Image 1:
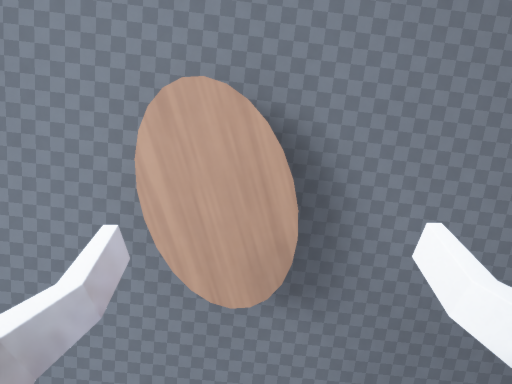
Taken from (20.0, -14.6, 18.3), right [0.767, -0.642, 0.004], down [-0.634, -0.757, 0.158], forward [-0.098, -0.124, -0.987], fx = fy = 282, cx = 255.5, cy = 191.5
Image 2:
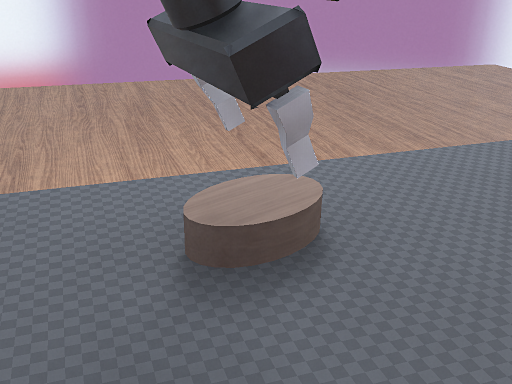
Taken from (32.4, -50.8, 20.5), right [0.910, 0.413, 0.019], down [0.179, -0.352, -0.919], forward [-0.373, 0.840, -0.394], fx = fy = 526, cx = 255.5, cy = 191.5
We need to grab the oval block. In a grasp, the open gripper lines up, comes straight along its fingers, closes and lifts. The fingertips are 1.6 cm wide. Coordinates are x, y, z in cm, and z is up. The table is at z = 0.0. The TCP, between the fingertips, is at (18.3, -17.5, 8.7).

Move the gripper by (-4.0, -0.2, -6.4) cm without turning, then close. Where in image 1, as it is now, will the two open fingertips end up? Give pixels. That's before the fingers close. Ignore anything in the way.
(127, 251) and (303, 250)

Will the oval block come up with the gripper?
Yes
